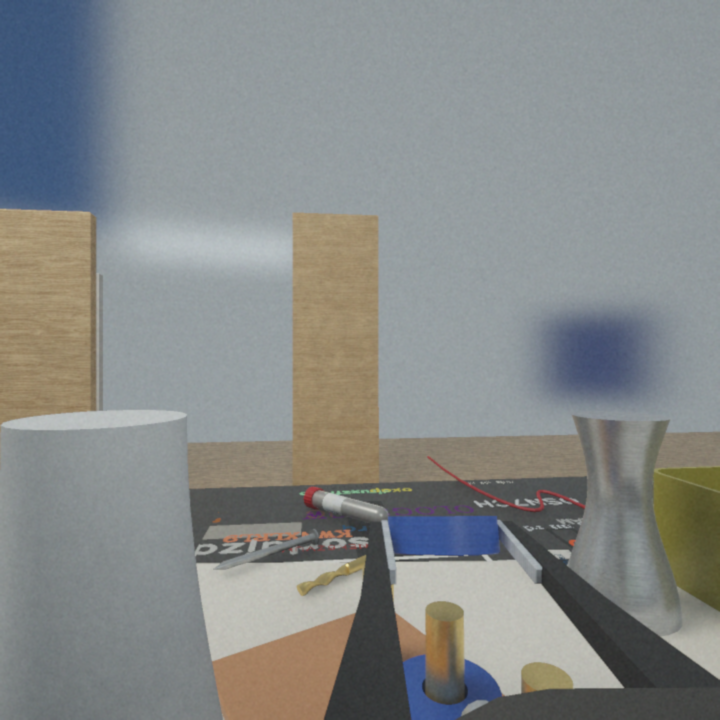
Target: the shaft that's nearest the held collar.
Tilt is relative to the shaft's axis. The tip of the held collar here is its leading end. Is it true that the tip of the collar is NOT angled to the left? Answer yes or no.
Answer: yes
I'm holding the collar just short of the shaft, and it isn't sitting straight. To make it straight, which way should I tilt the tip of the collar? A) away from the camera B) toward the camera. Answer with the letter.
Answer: A
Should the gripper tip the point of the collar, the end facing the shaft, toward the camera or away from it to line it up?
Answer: Away from it
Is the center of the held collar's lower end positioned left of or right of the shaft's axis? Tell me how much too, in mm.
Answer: 0 mm
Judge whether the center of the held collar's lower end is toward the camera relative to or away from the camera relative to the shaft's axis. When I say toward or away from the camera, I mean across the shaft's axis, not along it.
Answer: away
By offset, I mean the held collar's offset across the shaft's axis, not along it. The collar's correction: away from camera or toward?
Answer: Toward the camera.
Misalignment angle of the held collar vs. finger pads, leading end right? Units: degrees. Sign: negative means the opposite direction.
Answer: 0.1
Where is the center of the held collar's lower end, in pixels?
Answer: (443, 551)
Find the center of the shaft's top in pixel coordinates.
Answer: (444, 610)
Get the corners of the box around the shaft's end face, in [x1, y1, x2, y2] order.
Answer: [425, 601, 464, 621]
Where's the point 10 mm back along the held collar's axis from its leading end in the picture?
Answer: (441, 523)
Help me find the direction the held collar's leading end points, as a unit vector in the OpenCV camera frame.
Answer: [0.00, 0.95, -0.32]
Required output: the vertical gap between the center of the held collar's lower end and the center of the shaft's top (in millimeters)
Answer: 21 mm
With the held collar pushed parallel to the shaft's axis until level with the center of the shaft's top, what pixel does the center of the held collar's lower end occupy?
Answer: (443, 608)
